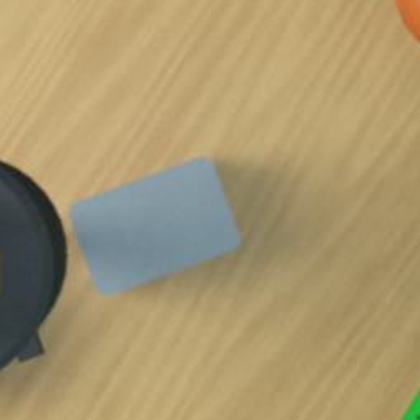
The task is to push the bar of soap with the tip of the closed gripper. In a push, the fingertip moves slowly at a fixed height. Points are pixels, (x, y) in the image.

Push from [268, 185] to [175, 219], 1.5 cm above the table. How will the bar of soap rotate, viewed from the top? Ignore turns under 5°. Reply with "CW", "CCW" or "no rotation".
no rotation

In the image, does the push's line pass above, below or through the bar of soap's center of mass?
Through it

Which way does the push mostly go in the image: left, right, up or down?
left
